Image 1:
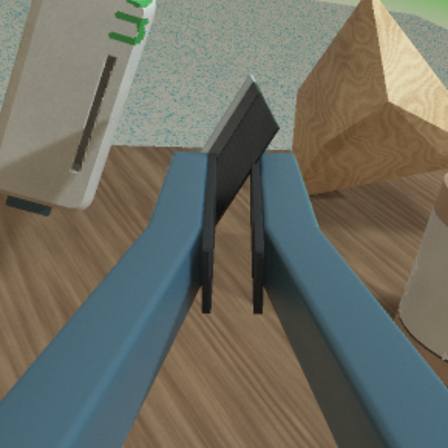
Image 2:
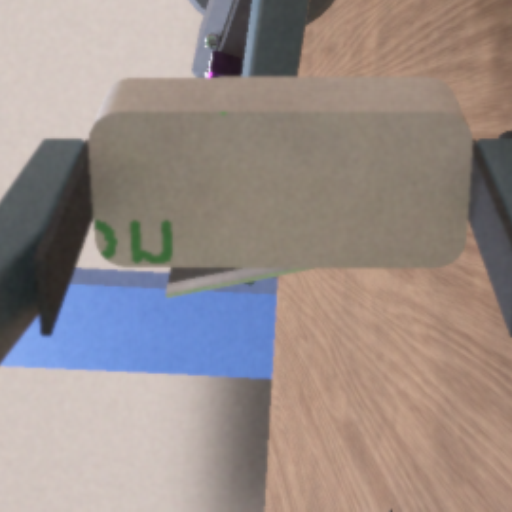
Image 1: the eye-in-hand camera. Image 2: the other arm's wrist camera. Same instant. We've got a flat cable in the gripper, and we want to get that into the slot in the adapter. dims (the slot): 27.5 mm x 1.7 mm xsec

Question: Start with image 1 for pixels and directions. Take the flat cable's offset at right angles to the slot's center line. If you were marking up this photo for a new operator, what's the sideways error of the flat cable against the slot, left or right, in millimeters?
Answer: Right, 25.5 mm

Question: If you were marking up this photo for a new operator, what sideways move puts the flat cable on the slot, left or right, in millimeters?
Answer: Left, 25.5 mm

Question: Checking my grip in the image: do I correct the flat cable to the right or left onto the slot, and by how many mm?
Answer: Left, 25.5 mm

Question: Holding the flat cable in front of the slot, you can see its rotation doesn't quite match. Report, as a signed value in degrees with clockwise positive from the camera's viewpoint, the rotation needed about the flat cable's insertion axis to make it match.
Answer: -11.9 degrees

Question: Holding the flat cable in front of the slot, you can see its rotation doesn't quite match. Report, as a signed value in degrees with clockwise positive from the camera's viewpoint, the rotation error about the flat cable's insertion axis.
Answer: +11.9 degrees

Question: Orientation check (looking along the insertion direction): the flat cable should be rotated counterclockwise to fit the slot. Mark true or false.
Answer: True

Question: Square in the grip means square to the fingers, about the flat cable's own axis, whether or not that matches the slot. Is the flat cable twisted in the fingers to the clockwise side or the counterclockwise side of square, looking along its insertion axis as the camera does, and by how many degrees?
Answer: the clockwise side, 31.0 degrees

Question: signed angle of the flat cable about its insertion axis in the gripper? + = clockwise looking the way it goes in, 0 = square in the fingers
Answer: +31.0°

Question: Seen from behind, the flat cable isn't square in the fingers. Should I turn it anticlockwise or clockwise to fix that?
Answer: anticlockwise

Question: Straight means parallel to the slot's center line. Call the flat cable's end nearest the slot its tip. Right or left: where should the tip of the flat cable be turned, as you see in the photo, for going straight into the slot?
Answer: right

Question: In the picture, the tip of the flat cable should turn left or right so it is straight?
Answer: right

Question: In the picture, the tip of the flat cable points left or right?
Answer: left

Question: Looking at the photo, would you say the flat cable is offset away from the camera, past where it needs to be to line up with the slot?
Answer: No

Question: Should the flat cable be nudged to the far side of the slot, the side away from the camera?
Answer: Yes

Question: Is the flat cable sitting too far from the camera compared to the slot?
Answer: No
